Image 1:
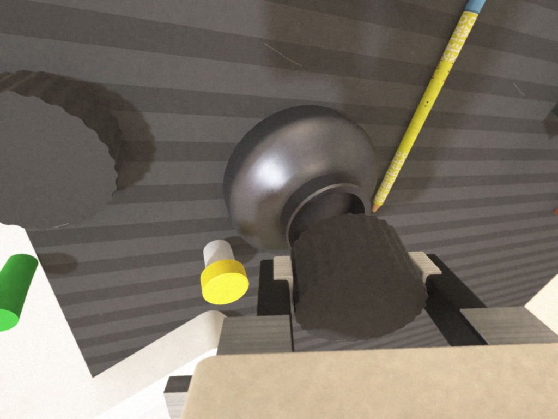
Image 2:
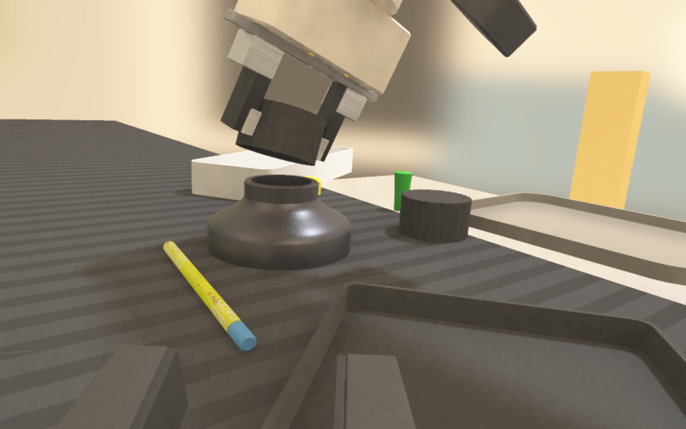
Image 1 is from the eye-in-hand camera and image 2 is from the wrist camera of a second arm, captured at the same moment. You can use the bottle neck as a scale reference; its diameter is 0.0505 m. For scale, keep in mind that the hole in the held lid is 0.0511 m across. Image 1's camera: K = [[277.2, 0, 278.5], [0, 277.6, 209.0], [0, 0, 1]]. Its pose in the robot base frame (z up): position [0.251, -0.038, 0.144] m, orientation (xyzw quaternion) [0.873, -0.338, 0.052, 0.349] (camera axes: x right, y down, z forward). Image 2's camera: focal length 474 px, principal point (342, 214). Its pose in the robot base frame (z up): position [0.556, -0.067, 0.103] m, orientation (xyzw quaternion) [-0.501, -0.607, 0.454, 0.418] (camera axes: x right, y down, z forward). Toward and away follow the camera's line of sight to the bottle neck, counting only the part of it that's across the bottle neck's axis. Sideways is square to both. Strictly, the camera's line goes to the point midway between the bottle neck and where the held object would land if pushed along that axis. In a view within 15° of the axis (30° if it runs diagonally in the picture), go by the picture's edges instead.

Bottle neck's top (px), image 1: (330, 225)
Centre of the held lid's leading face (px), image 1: (344, 255)
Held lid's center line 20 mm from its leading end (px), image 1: (353, 288)
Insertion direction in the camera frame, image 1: [-0.33, -0.57, 0.75]
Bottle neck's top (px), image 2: (281, 180)
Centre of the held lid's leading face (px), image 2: (275, 155)
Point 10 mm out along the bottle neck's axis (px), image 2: (282, 165)
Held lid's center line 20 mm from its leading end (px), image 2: (282, 126)
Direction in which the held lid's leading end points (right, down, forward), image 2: [-0.25, 0.97, 0.01]
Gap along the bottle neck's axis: 16.2 mm
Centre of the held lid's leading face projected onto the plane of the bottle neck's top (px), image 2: (275, 178)
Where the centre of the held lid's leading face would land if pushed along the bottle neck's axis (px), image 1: (329, 234)
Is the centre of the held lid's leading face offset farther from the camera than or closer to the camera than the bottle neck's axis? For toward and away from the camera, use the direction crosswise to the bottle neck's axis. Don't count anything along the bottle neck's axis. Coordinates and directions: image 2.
Farther
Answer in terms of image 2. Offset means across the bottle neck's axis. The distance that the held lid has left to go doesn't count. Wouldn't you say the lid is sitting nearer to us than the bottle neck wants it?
No
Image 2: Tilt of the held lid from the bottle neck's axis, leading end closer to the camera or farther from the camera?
Closer
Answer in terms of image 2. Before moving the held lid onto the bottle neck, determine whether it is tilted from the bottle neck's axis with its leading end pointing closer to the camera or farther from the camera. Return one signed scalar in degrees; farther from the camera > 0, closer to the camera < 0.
-11.7
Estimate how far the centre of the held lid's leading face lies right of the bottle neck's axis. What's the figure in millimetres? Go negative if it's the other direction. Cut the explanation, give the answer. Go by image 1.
-3.5
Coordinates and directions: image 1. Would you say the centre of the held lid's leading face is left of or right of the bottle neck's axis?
Left
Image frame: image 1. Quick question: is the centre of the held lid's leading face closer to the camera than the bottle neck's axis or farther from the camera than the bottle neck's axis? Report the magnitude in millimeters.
6.2 mm farther
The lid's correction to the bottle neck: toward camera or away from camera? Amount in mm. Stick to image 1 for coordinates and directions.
Toward camera, 6.2 mm.
